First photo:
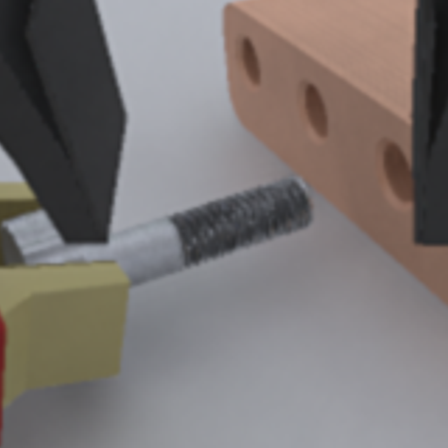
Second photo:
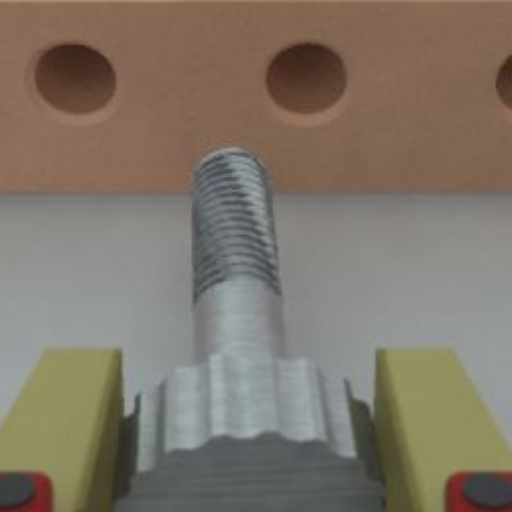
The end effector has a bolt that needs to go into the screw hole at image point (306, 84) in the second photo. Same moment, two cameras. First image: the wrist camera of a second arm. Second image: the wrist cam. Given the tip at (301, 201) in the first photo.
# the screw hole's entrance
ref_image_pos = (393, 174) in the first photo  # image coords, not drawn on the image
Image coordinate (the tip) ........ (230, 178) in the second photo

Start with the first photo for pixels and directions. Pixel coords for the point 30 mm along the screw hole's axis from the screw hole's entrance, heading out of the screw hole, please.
(263, 214)
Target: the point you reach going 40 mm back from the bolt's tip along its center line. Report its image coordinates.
(128, 258)
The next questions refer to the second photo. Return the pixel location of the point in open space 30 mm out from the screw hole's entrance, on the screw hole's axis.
(317, 194)
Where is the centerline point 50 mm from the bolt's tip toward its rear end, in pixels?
(245, 433)
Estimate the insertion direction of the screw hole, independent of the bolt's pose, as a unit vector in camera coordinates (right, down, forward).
[0.00, -0.57, 0.82]
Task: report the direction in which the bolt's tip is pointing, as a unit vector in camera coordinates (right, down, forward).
[-0.05, -0.56, 0.82]
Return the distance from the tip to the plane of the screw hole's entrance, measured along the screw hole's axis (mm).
16 mm
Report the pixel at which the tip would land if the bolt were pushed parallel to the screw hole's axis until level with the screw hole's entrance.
(231, 121)
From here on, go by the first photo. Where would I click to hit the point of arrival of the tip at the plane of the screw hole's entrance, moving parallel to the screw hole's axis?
(366, 181)
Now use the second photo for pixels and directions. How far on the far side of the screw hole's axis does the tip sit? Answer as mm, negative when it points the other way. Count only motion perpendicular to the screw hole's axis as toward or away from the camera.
7
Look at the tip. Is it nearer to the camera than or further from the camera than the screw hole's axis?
further
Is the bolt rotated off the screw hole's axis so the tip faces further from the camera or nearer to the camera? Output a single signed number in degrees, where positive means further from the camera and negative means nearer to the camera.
0
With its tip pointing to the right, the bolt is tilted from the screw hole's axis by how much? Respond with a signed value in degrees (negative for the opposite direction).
-3
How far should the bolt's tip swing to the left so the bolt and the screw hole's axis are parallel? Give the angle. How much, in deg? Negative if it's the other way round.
-3
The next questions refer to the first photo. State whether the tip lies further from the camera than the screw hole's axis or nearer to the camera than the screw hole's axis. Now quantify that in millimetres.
further, 14 mm
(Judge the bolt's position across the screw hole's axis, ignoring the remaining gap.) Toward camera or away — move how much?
14 mm toward the camera.
